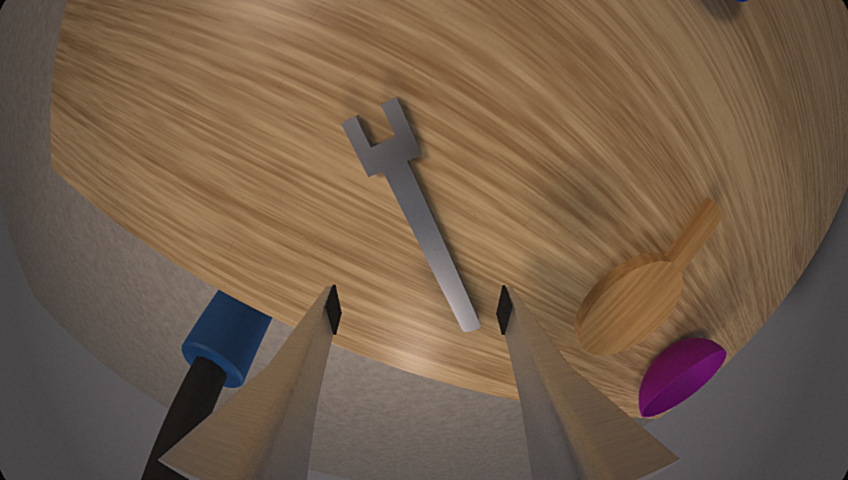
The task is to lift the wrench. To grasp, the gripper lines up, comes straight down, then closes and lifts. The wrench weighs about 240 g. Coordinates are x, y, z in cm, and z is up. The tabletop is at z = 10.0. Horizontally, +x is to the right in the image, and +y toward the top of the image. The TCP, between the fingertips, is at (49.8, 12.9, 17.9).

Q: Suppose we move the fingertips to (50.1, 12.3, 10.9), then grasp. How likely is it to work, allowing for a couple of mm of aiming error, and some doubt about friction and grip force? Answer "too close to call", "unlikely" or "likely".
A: too close to call
